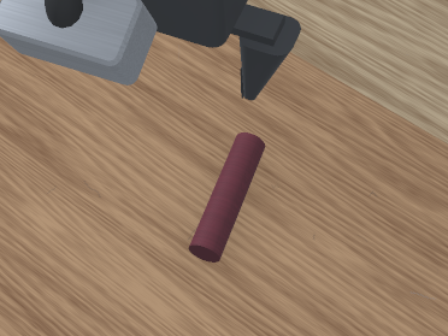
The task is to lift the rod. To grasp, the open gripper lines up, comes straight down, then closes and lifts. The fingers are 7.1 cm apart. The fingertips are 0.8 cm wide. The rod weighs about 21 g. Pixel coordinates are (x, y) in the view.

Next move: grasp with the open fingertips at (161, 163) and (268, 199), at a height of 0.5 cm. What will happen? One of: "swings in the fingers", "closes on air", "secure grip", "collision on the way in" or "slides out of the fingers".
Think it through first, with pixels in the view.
Way in: clear.
The fingers overlap it by 1.4 cm from their tips.
Width at the pads: 2.0 cm
Once gripped, the pads press on it about 10° from head-on.
Weight: about 21 g
Center of mass: (228, 195), 0.8 cm horizontally from the middle of where it's gripped
The pads can hold that.
Answer: secure grip
